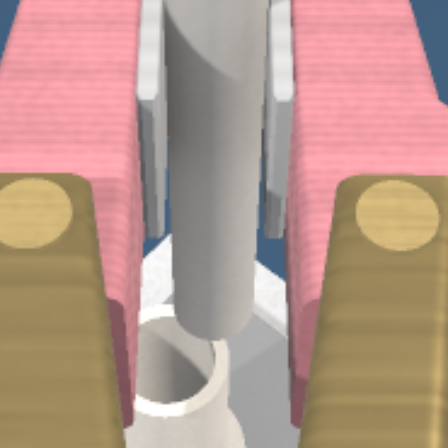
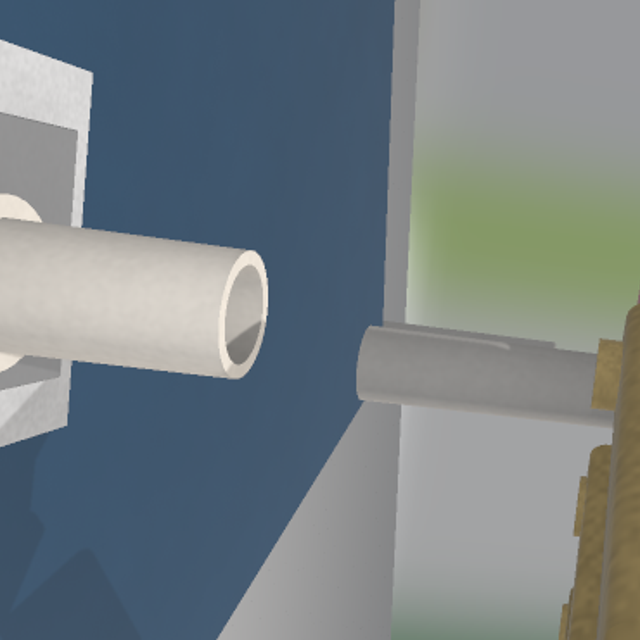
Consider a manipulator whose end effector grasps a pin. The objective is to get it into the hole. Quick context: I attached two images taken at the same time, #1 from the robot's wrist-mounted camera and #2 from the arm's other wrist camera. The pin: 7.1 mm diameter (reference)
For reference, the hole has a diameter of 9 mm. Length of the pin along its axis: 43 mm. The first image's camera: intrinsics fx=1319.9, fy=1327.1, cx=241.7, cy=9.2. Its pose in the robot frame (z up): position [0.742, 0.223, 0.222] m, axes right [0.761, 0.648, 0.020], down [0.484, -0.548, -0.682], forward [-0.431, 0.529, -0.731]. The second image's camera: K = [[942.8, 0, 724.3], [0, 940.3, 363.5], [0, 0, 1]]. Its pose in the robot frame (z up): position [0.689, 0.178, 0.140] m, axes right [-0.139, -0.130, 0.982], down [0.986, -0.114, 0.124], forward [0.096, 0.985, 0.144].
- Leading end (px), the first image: (213, 304)
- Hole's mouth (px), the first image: (167, 358)
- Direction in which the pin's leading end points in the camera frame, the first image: [-0.02, 0.68, 0.73]
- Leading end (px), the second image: (366, 362)
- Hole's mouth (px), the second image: (244, 314)
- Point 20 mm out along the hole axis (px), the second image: (473, 343)
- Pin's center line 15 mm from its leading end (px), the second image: (528, 382)
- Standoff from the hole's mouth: 10.2 mm
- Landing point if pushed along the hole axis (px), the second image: (252, 348)
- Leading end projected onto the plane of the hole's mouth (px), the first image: (212, 361)
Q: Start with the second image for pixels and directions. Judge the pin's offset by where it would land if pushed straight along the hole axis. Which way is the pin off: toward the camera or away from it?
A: Away from the camera, 3.0 mm.
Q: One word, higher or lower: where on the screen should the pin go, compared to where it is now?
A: higher
